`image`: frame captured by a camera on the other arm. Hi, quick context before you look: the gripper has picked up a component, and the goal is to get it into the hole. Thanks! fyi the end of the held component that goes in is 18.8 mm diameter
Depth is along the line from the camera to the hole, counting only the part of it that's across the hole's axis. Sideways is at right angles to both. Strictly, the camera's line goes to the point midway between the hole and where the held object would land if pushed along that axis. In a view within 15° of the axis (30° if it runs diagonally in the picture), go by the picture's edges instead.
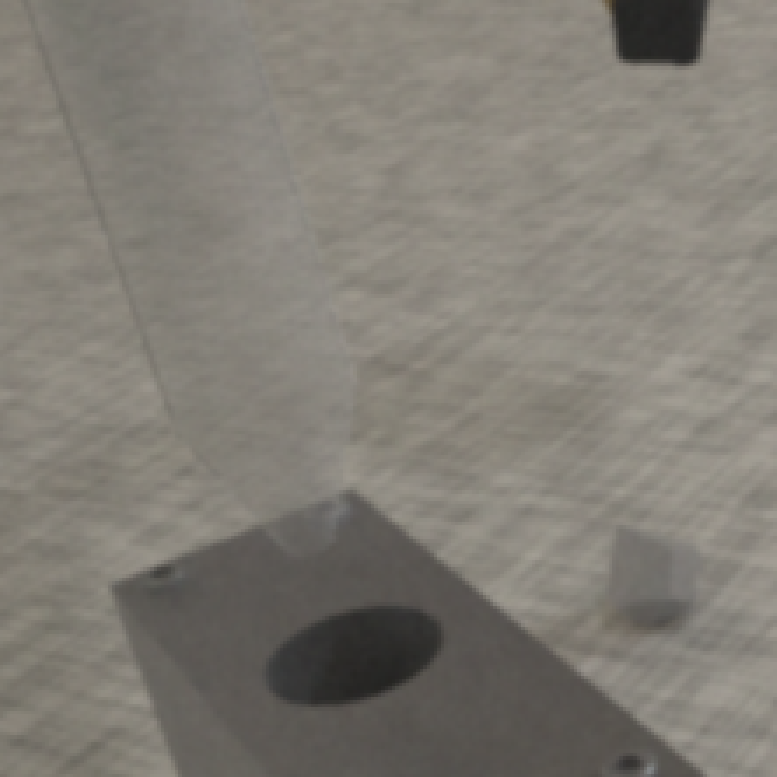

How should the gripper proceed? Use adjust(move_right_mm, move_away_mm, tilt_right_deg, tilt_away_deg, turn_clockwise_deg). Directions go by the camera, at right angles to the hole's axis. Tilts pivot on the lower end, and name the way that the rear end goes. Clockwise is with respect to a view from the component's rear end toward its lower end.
adjust(1.2, 1.2, 1, -2, 0)
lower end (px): (311, 545)
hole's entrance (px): (354, 653)
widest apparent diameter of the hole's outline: 184 px
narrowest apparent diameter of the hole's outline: 89 px
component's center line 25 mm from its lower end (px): (241, 331)
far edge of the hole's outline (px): (342, 612)
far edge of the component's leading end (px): (308, 537)
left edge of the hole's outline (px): (264, 680)
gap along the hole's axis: 1.5 cm
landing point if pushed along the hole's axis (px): (345, 661)
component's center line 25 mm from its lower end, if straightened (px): (248, 332)
